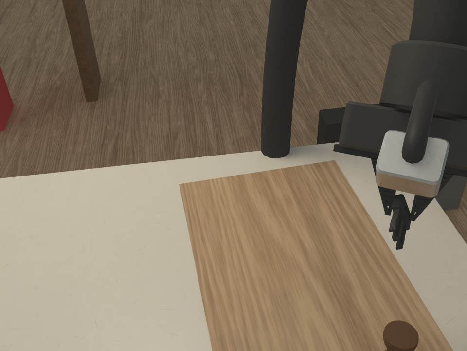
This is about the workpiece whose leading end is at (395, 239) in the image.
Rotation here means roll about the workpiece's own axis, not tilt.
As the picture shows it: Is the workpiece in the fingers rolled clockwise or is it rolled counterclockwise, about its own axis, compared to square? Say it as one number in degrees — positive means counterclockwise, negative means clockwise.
27
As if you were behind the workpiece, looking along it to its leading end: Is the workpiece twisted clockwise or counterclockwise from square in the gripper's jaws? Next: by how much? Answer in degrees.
clockwise, 27°
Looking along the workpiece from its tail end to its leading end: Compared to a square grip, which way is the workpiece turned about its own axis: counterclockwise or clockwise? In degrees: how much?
clockwise, 27°
